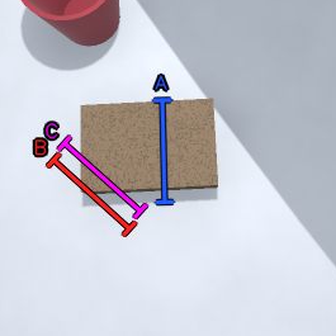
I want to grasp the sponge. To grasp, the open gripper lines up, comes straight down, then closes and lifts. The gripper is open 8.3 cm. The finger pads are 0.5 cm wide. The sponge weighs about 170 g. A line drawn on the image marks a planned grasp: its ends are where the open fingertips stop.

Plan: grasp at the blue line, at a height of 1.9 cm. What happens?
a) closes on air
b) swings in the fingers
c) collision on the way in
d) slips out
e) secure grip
e
